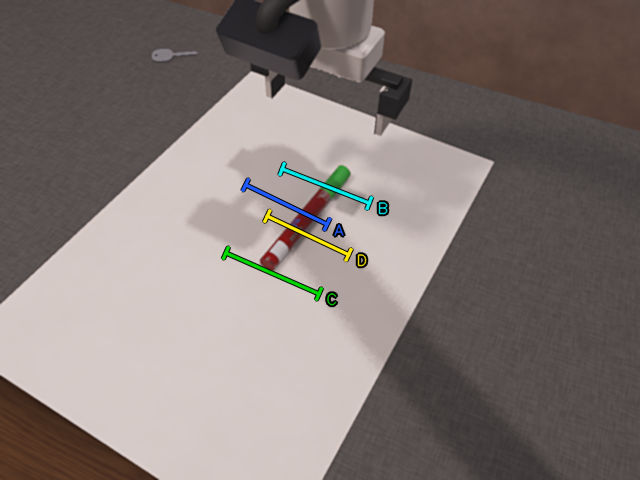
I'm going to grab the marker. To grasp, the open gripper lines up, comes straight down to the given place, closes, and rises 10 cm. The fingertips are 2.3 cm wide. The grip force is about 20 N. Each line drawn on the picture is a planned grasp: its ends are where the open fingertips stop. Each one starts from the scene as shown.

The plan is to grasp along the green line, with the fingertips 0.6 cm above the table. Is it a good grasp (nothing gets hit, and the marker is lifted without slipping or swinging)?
Yes

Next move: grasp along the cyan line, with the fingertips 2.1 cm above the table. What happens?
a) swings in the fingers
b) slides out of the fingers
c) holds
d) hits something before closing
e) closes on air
e
